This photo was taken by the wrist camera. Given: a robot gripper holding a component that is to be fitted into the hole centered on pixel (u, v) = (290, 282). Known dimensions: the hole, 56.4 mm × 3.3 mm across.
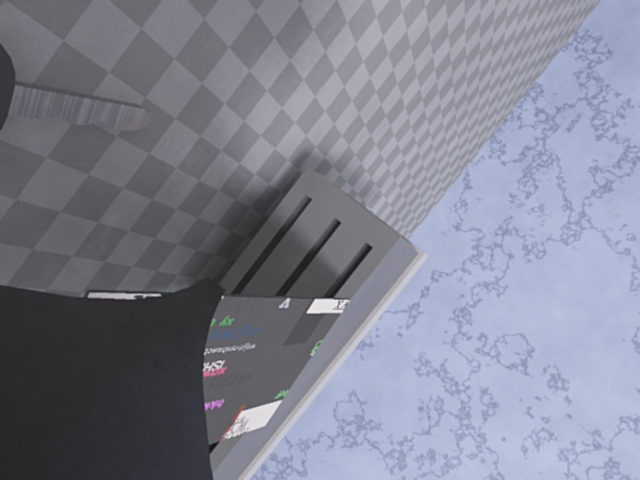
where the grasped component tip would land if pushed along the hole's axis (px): x=311, y=362
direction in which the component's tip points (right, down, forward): [0.54, 0.13, 0.83]
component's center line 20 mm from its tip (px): x=266, y=371
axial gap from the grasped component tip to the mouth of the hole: 6 mm
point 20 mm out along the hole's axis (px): x=265, y=277

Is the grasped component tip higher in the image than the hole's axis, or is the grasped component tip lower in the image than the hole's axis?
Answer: lower

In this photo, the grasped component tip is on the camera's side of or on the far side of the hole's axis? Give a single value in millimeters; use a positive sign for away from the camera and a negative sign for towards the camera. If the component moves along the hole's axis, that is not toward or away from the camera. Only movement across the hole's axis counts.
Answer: -8

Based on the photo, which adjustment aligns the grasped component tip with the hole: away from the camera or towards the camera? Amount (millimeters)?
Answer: 8 mm away

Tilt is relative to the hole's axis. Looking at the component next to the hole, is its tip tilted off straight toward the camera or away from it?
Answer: Its tip is tilted off toward the camera.
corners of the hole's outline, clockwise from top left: x=335, y=217, x=341, y=222, x=246, y=345, x=240, y=339

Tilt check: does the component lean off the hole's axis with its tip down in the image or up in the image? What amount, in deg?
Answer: 1 deg up

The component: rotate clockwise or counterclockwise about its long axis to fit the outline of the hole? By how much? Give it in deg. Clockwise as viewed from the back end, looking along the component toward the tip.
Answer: 1 deg clockwise

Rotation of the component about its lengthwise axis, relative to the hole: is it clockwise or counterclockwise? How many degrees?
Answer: 1 deg counterclockwise
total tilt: 13 deg
